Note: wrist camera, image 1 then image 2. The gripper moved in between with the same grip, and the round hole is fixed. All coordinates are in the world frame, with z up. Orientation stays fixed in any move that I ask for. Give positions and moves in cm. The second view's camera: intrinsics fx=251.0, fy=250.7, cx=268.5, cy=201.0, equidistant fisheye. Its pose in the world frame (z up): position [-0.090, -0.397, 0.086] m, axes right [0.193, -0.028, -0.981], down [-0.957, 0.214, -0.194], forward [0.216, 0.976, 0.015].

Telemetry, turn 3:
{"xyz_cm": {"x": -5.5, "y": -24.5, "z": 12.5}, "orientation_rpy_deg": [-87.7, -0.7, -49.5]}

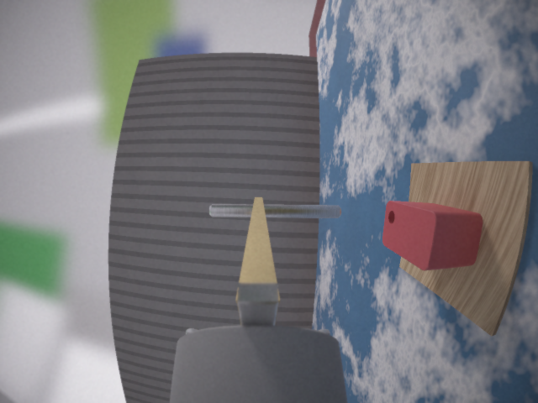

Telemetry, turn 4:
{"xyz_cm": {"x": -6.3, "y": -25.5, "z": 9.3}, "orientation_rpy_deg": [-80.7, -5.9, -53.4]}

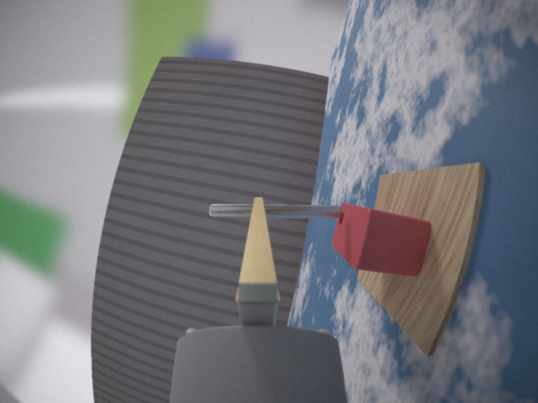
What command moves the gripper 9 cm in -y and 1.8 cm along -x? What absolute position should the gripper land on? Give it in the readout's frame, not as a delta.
{"x": -8.1, "y": -34.5, "z": 9.3}
